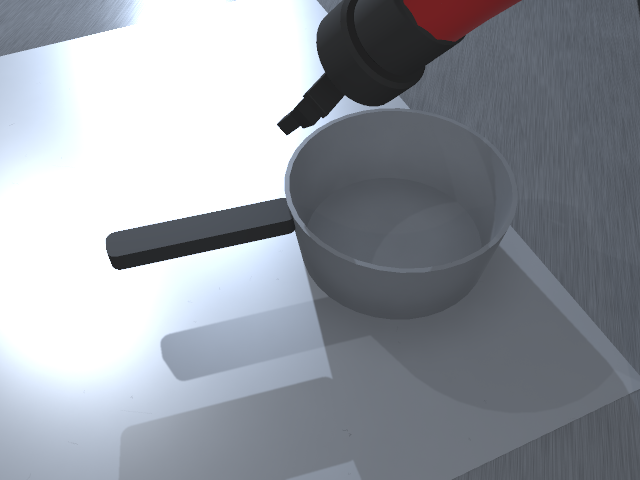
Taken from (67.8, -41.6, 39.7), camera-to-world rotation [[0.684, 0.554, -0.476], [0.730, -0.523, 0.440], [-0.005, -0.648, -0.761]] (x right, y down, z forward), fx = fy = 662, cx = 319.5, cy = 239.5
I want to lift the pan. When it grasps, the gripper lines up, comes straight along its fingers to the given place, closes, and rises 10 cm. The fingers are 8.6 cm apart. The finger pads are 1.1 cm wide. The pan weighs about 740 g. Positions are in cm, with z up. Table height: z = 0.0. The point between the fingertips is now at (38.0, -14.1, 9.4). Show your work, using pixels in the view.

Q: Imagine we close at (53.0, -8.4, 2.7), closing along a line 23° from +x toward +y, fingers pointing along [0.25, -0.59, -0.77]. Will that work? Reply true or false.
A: Open fingertips: (454, 203) and (567, 237)
Their height above the table: 2.7 cm
Way in: a finger hits the pan at (470, 129).
Answer: false
